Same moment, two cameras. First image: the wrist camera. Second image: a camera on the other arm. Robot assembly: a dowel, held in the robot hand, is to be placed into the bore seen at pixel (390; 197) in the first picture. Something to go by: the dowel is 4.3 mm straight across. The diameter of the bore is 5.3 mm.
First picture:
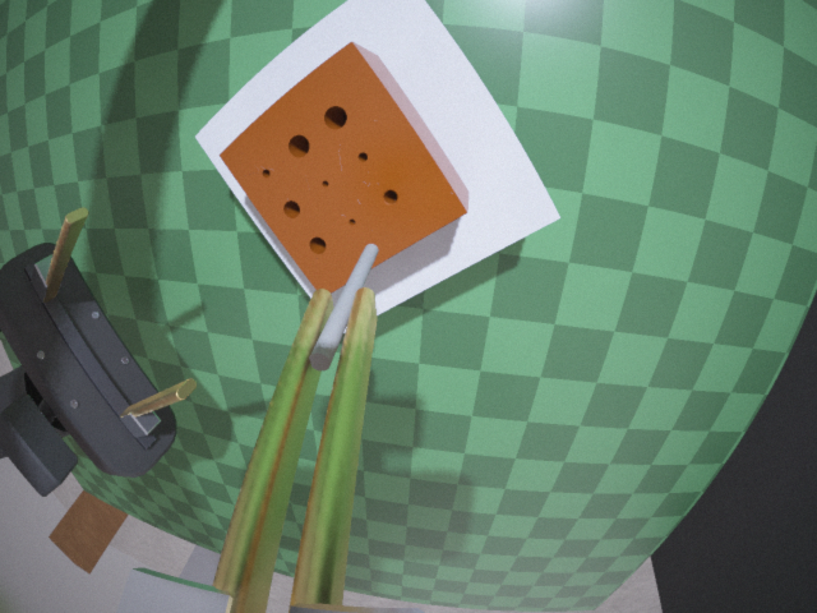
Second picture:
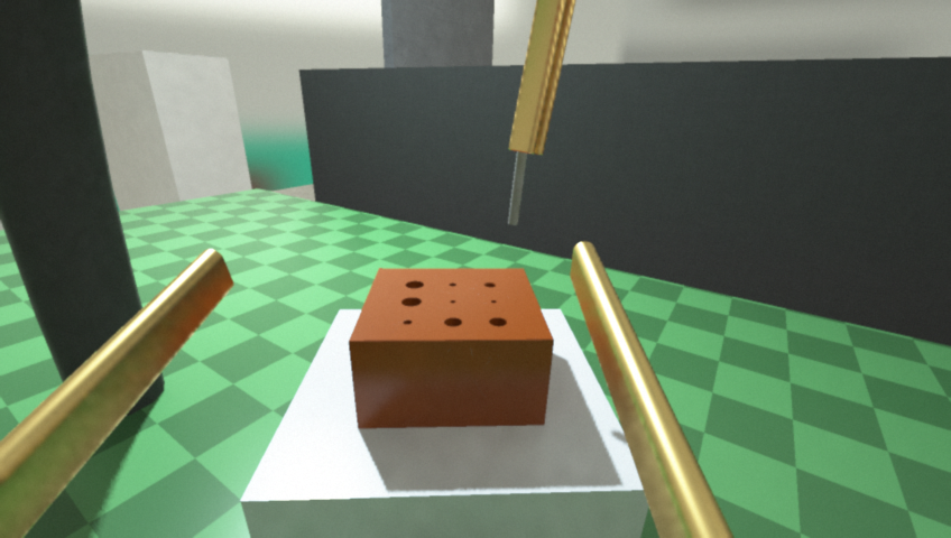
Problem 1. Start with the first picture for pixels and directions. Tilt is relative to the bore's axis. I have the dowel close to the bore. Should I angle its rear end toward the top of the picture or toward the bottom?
Top
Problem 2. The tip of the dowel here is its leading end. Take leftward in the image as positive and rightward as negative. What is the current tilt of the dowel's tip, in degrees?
3°
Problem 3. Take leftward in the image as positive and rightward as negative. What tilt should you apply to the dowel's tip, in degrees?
-3°
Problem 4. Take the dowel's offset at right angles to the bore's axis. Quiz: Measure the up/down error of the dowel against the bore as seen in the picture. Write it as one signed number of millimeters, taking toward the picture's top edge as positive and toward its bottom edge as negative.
-9.8 mm
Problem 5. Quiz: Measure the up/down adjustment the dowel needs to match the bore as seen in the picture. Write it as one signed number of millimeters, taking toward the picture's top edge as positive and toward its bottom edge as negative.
+9.8 mm
